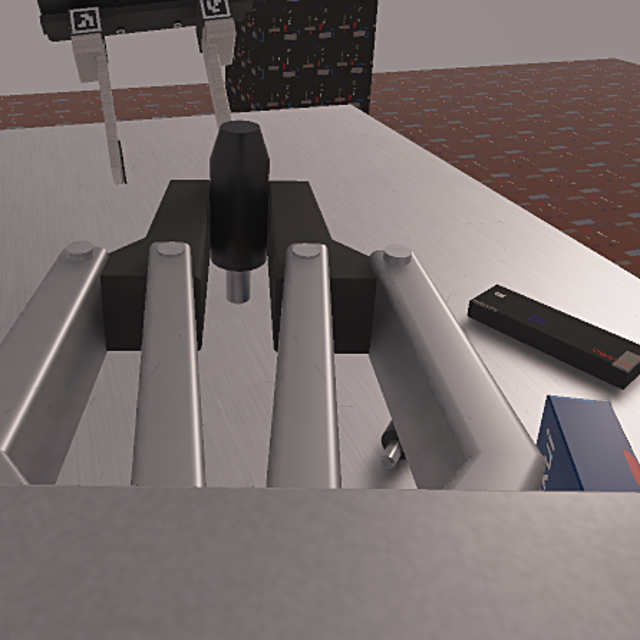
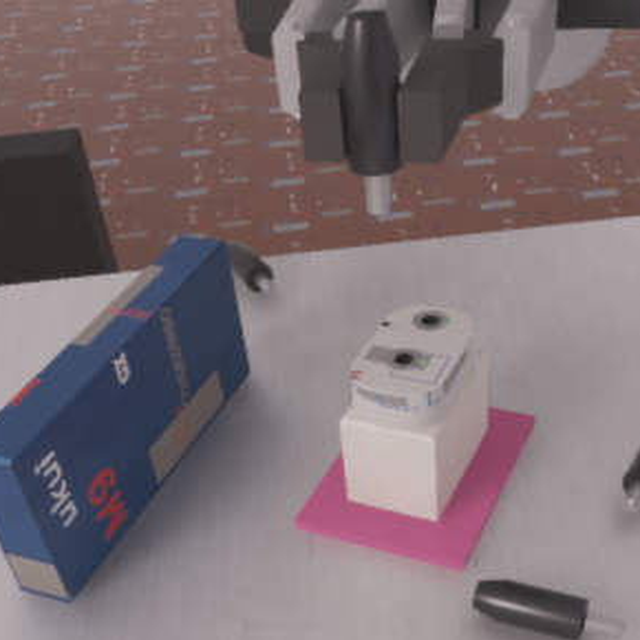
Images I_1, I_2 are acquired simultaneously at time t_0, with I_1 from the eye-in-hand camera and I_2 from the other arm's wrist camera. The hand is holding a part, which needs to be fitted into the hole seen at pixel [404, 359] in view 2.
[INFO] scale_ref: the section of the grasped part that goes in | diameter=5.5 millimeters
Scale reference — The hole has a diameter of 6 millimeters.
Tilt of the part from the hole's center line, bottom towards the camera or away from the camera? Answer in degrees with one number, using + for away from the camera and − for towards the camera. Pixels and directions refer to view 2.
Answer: -1
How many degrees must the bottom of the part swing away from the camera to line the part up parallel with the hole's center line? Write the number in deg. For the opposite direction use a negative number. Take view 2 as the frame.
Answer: 1
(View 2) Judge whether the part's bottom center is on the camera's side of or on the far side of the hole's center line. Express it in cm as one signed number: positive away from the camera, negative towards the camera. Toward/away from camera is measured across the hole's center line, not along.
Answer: -2.8
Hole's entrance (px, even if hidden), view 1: (245, 595)
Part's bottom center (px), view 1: (238, 300)
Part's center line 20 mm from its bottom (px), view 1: (239, 220)
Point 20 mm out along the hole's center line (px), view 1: (246, 528)
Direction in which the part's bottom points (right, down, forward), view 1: [-0.01, 0.91, 0.41]
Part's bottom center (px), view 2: (379, 212)
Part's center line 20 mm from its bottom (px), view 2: (373, 123)
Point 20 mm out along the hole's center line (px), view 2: (400, 298)
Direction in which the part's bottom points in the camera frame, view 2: [0.07, 0.73, 0.68]
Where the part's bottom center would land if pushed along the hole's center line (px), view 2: (394, 418)
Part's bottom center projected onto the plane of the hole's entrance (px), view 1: (236, 497)
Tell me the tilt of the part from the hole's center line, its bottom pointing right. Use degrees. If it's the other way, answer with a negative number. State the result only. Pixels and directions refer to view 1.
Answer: 0
